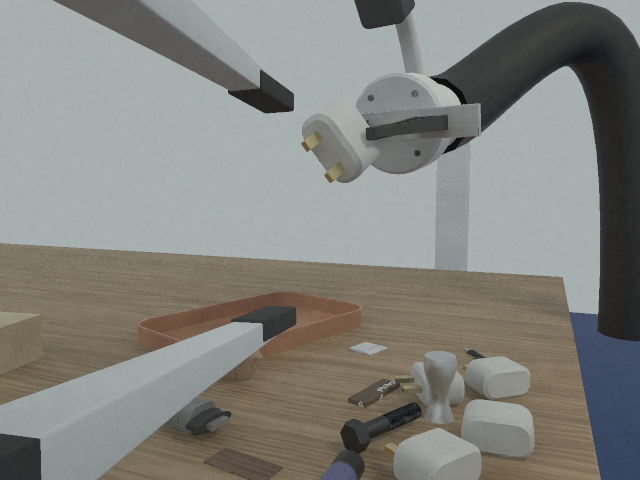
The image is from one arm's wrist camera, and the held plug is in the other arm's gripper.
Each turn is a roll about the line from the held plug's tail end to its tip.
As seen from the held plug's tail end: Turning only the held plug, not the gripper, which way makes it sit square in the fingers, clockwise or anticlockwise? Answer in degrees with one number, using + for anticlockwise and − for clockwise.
26.7

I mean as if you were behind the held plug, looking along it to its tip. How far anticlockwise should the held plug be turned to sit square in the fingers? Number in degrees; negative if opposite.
26.7

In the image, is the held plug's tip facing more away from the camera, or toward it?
toward
